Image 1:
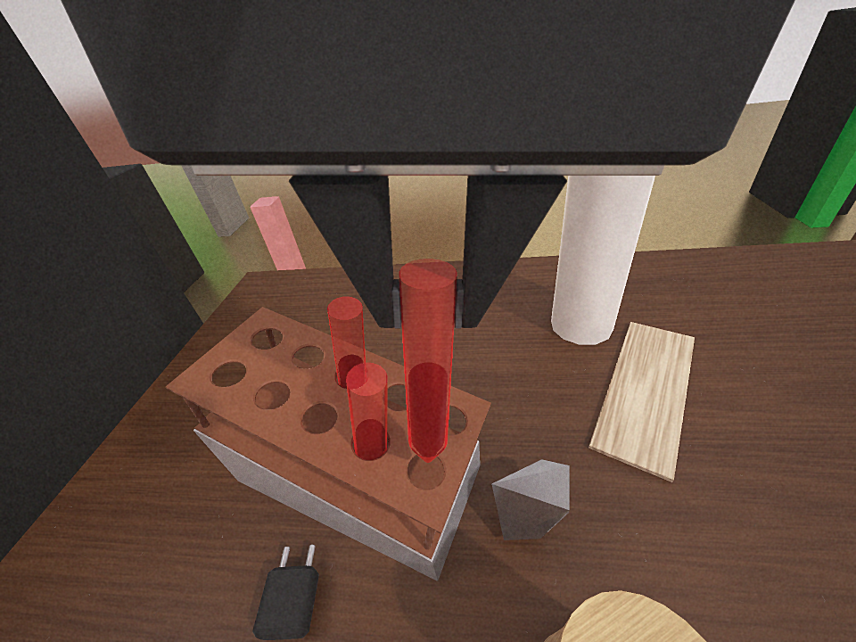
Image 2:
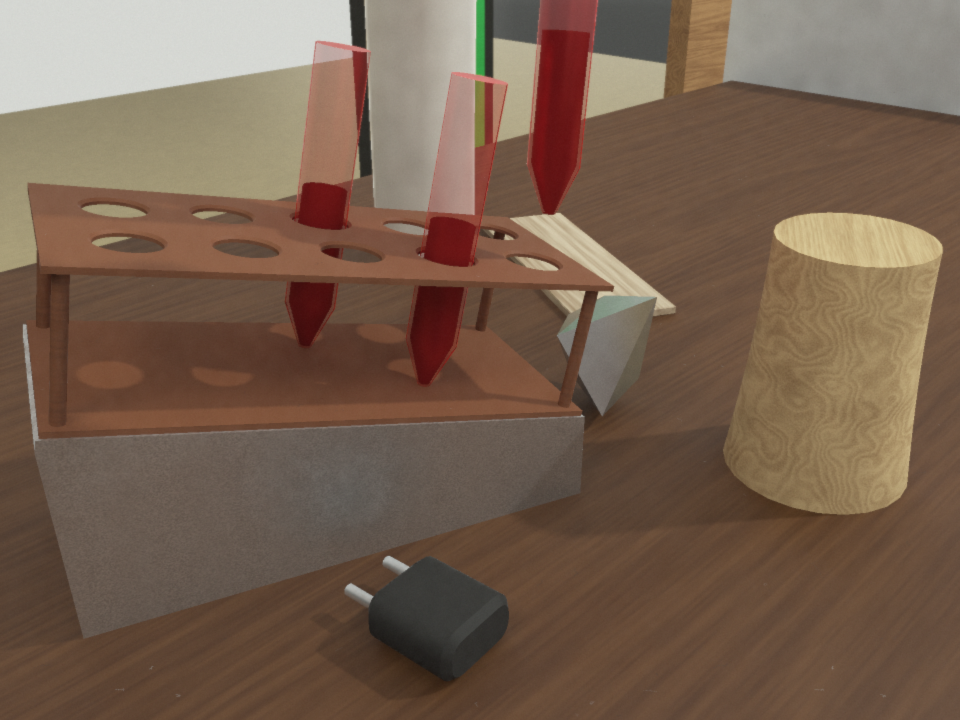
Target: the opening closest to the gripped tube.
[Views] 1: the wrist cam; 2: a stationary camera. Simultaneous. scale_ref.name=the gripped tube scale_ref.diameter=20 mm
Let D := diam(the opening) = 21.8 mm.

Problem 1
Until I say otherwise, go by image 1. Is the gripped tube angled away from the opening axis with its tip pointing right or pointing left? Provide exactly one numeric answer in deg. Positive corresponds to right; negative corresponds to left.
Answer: +5
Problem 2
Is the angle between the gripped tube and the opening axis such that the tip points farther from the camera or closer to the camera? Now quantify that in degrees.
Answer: Closer, 5°
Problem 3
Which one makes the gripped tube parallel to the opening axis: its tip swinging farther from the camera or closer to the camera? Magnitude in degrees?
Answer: Farther, 5°
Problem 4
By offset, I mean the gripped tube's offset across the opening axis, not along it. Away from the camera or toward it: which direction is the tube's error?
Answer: Toward the camera.
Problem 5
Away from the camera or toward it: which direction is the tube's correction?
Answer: Away from the camera.
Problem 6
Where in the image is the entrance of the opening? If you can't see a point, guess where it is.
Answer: [426, 469]
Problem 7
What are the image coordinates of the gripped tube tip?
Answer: [427, 458]
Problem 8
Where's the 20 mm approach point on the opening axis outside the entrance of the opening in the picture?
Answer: [428, 453]
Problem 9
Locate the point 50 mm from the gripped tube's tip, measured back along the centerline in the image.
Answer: [427, 399]
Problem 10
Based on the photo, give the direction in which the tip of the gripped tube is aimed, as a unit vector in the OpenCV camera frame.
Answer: [0.00, 0.78, 0.63]
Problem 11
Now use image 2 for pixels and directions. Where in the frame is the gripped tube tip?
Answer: [548, 213]
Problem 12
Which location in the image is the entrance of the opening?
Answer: [533, 260]
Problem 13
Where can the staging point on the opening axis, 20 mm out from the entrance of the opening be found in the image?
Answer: [544, 210]
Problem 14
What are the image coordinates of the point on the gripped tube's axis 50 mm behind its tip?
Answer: [561, 76]
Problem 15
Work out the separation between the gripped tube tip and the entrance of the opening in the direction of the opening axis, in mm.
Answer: 19.7 mm
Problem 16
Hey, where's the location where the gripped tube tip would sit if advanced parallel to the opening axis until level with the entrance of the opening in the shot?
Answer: [538, 262]
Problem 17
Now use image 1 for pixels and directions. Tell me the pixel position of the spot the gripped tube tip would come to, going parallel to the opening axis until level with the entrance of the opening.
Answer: [425, 473]
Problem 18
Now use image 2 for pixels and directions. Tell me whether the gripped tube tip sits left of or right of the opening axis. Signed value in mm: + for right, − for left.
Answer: +2.0
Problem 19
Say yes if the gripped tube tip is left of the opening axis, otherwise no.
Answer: No
